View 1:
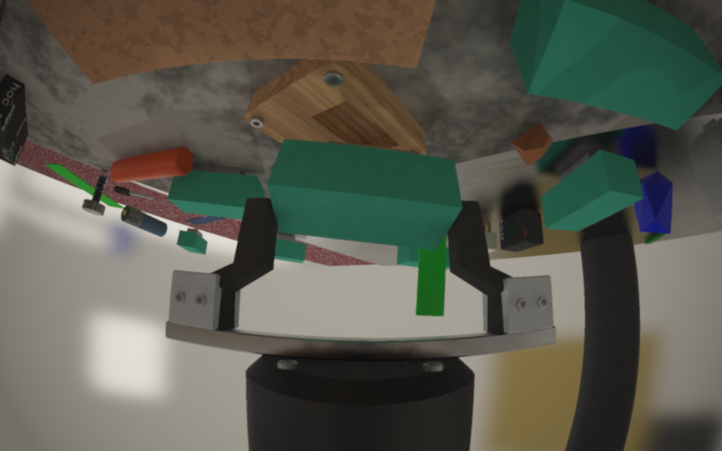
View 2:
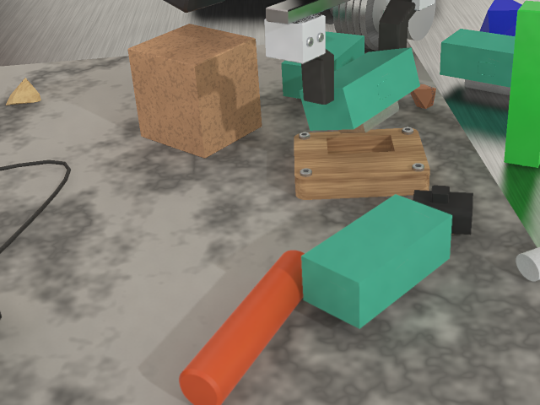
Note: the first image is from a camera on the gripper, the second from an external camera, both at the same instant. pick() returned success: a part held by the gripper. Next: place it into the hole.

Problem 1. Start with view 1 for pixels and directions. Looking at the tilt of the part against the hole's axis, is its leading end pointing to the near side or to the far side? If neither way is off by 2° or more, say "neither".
Far side
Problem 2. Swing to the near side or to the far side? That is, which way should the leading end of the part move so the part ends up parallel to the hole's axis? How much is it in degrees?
Near side, 16.0°
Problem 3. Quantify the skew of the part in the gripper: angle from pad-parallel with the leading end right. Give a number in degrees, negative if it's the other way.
3.8
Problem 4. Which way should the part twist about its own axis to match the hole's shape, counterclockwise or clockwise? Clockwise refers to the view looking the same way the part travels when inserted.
Clockwise
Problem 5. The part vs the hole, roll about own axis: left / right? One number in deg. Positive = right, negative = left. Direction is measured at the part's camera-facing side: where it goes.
-50.5
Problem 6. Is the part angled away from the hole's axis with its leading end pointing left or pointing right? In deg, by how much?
Right, 0.7°
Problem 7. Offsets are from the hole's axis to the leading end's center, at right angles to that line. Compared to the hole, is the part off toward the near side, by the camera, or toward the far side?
Toward the far side, 3 mm.
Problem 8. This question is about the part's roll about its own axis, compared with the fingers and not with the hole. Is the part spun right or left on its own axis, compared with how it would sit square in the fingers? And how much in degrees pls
Right, 5.0°
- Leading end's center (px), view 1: (367, 160)
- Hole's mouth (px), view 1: (357, 131)
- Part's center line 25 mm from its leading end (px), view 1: (362, 213)
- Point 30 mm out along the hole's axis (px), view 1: (350, 202)
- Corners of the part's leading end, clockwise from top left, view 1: (330, 140), (408, 150), (400, 178), (329, 169)
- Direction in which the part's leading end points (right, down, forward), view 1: [0.08, -0.84, 0.54]
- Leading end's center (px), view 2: (370, 122)
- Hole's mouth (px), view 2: (359, 144)
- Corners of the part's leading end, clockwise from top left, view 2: (341, 133), (374, 112), (398, 111), (365, 132)
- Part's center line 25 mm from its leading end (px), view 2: (357, 74)
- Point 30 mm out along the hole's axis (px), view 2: (359, 89)
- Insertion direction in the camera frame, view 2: [0.06, 0.86, 0.50]
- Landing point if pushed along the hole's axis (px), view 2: (370, 142)
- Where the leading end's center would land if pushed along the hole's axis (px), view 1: (369, 136)
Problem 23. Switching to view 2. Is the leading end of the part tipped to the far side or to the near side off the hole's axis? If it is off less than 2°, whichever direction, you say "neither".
Near side
